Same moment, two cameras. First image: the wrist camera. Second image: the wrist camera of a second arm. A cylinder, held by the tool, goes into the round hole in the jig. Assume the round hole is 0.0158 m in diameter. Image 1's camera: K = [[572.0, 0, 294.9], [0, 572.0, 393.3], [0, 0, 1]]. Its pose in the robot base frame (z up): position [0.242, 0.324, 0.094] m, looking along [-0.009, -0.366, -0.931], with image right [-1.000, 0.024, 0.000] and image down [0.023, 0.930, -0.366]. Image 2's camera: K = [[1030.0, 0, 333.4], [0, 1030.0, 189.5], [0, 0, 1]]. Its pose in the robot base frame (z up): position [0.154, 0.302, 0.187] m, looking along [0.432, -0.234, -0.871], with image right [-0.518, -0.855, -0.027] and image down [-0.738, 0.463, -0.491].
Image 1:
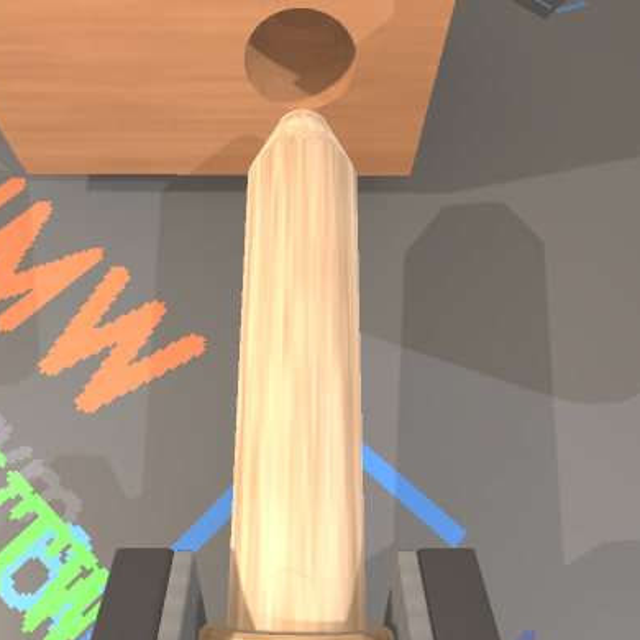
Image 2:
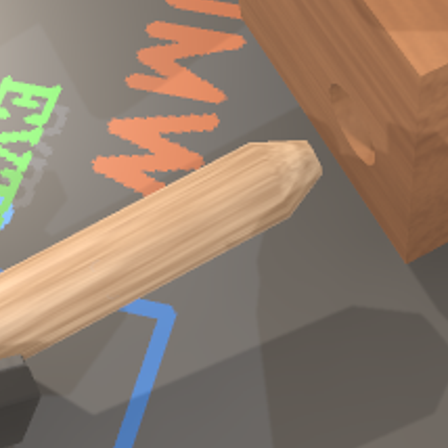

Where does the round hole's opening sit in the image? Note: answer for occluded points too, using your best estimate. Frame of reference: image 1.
x=300, y=63
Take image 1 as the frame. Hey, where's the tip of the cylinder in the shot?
x=302, y=127
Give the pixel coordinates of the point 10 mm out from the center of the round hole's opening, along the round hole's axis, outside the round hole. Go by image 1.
x=300, y=117
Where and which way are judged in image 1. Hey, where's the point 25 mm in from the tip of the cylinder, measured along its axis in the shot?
x=300, y=286
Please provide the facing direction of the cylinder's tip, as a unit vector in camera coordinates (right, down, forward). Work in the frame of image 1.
[0.01, -0.95, 0.30]
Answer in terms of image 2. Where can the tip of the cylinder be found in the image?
x=313, y=156
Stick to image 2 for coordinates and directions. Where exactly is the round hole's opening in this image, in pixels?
x=352, y=124
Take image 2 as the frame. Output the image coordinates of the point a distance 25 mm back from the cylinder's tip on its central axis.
x=187, y=223
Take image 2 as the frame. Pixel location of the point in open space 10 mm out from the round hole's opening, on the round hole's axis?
x=302, y=149
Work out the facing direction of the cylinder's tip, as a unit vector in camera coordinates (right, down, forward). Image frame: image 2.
[0.87, -0.47, 0.15]
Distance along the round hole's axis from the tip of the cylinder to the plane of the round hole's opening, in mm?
8.1 mm
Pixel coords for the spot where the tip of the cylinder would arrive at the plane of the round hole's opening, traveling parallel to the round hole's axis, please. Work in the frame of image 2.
x=353, y=137
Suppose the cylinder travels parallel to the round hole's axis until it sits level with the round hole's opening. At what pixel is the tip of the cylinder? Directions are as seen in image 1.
x=302, y=85
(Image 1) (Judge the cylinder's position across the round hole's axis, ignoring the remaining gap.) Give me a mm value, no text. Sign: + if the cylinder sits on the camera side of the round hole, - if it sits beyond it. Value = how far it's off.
-3.5
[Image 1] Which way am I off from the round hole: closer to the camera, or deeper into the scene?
Deeper into the scene.
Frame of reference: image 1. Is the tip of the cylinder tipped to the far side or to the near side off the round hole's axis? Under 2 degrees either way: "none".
Near side
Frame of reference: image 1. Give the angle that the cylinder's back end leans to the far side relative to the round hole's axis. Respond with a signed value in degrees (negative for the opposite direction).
4
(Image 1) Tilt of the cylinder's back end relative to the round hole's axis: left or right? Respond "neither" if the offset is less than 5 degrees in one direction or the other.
neither
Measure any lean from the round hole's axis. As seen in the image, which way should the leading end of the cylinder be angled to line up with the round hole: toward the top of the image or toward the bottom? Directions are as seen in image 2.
bottom
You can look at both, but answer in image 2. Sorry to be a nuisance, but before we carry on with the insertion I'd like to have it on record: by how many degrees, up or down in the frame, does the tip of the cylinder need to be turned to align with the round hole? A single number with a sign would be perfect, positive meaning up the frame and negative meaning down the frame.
-2°
